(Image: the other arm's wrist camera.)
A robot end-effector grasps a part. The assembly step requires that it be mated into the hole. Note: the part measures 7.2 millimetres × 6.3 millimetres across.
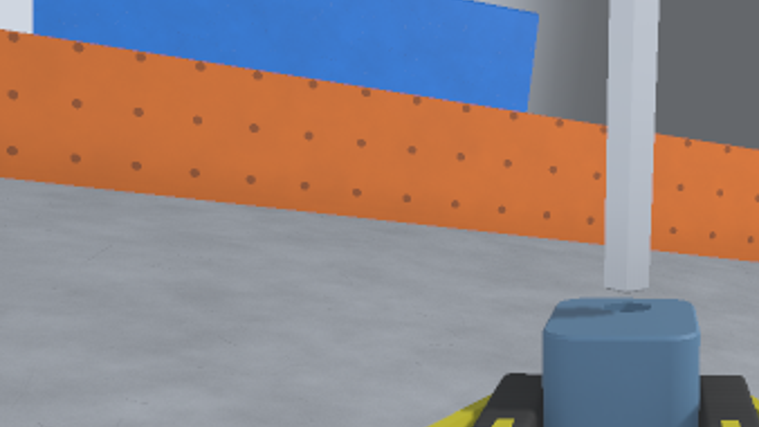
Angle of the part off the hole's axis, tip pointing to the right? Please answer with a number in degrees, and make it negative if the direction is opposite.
-1
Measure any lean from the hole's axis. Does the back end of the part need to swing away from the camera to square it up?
Yes
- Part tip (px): (626, 286)
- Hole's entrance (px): (627, 307)
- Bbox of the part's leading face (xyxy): [607, 279, 645, 293]
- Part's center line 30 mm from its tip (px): (632, 69)
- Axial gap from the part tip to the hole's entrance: 4 mm
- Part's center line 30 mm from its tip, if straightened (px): (626, 68)
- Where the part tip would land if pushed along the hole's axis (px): (626, 310)
